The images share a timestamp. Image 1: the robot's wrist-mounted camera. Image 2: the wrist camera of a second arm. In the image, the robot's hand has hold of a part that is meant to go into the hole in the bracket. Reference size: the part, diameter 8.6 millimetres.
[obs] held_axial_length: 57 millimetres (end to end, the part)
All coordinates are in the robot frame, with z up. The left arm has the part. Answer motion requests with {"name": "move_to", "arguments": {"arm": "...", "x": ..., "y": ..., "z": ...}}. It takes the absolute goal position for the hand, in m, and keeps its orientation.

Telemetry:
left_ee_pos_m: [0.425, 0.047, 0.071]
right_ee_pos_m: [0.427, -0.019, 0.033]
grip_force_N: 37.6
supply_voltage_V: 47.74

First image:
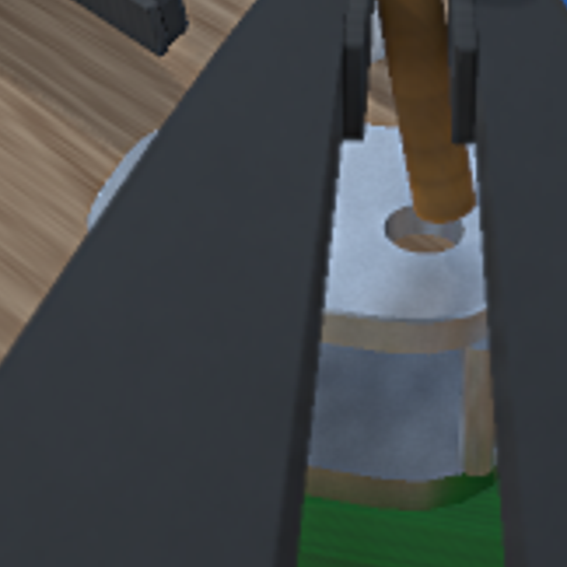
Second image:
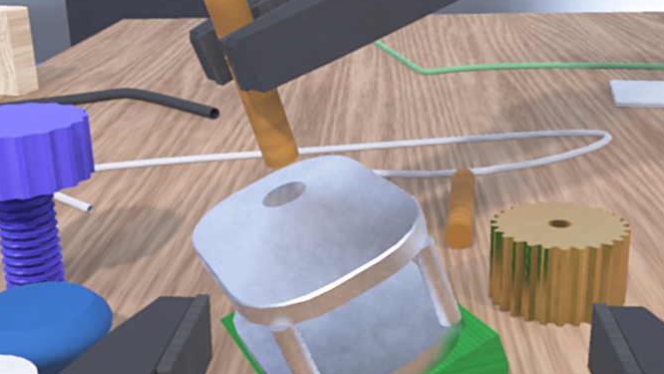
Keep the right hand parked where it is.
{"name": "move_to", "arguments": {"arm": "right", "x": 0.427, "y": -0.019, "z": 0.033}}
